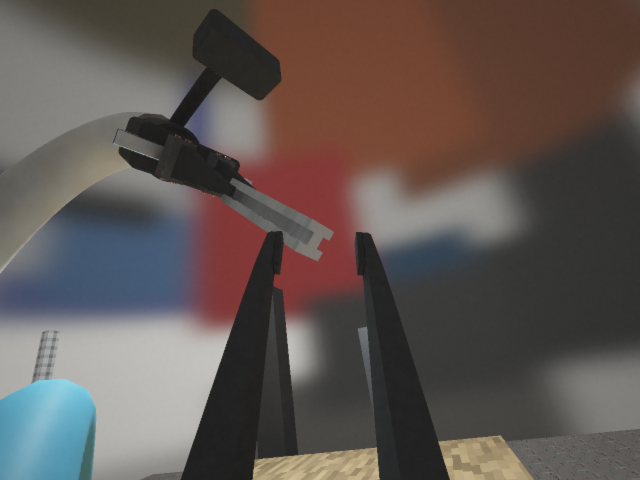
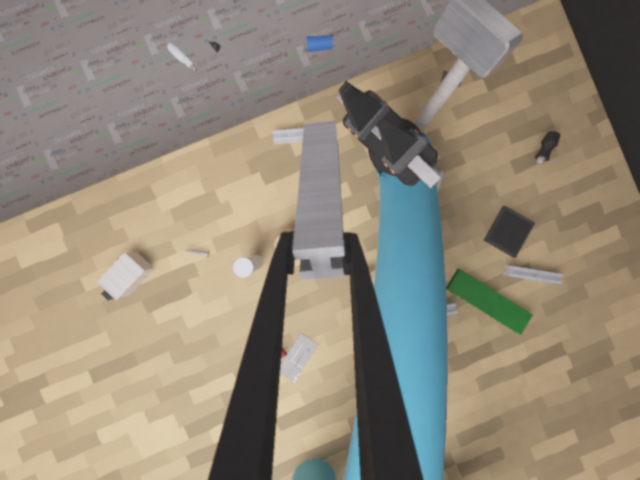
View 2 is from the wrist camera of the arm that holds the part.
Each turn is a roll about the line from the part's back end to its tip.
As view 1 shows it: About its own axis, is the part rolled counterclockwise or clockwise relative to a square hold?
Clockwise
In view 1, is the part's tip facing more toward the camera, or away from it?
Toward
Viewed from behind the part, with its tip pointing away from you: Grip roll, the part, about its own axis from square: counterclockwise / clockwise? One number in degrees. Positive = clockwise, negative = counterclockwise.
-8.2
